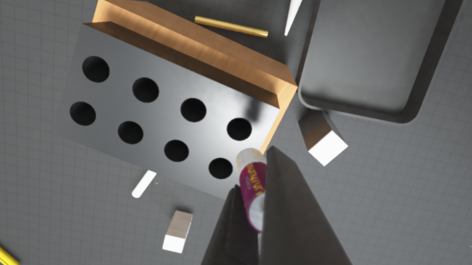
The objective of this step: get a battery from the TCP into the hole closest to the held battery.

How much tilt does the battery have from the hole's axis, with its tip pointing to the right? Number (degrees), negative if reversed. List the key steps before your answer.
Tip at [249, 161]
30 mm back along its center line: [259, 186]
If it were straight, that would be at [247, 202]
The difference has a component of 10.4 px to the right
At about 2.62 px/mm, that's 10.4 / 2.62 = 4.0 mm
Its back end leans asin(4.0 / 30) = 8° that way, so its tip points to the left
Answer: -8
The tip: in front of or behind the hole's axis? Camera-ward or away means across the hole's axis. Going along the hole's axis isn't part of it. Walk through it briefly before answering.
Tip at [249, 161], hole at [239, 129]
Gap along the axis ≈ 31.4 mm
Pushed straight in, it lands at [251, 134]
Its miss has a component of 3.5 px away from the viewer
Scale that way ≈ 1.55 px/mm
Offset = 3.5 / 1.55 = 2.3 mm
Answer: Behind
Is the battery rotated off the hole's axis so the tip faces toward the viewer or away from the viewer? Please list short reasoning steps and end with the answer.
Tip at [249, 161]
30 mm back along its center line: [259, 186]
If it were straight, that would be at [247, 202]
The difference has a component of 15.8 px toward the viewer
At about 2.24 px/mm, that's 15.8 / 2.24 = 7.1 mm
Its back end leans asin(7.1 / 30) = 14° that way, so its tip points away from the viewer
Answer: Away
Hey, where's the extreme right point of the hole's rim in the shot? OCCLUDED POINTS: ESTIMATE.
[252, 130]
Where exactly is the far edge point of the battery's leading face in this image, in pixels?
[248, 176]
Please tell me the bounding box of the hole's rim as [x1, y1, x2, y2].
[226, 117, 252, 141]
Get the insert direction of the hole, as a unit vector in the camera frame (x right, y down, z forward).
[0.00, -0.28, 0.96]
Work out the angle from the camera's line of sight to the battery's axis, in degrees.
19
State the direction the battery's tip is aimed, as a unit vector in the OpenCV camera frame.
[-0.16, -0.07, 0.99]
